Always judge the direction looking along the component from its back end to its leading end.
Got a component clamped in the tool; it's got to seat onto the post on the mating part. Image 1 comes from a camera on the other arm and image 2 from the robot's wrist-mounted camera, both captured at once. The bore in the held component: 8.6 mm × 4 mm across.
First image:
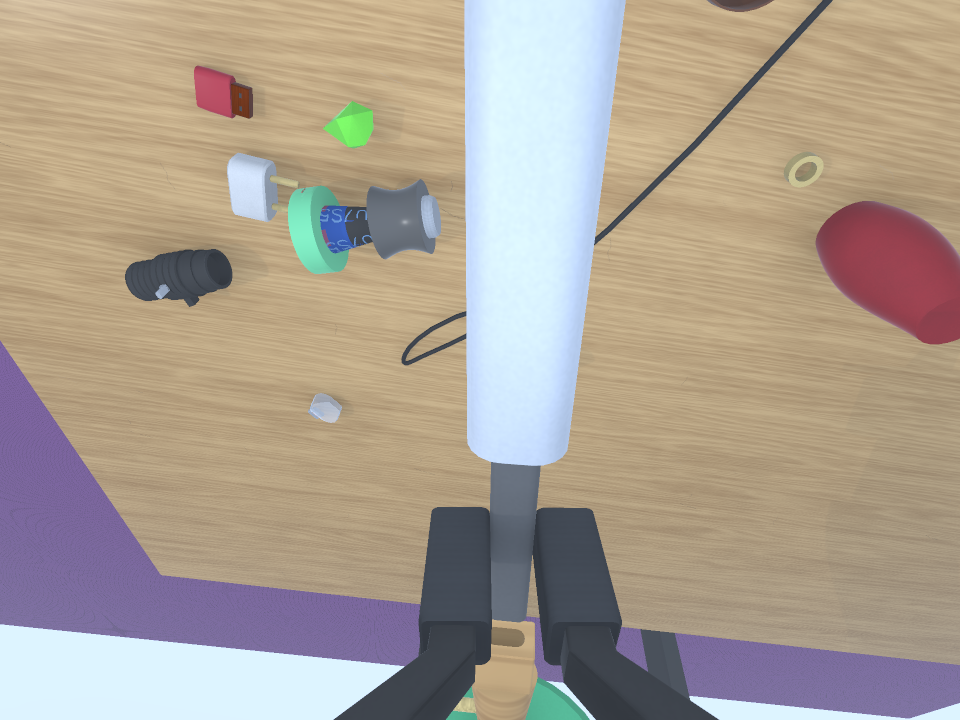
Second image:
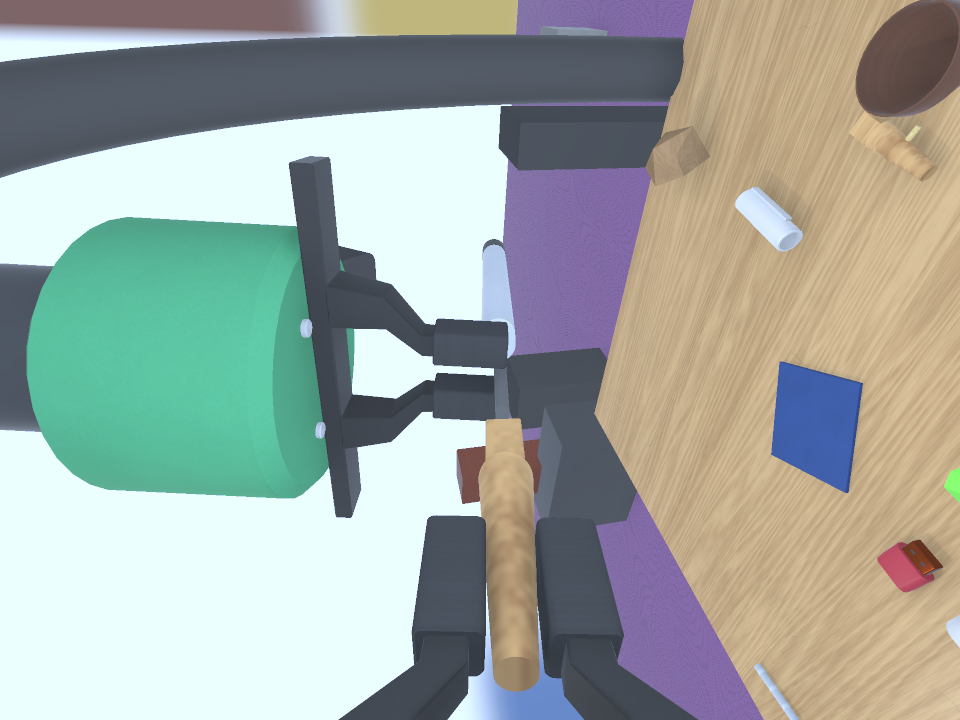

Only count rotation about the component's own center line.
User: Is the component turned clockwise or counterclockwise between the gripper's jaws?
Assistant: counterclockwise
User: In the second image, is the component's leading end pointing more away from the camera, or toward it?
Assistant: away
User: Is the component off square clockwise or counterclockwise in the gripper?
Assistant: counterclockwise
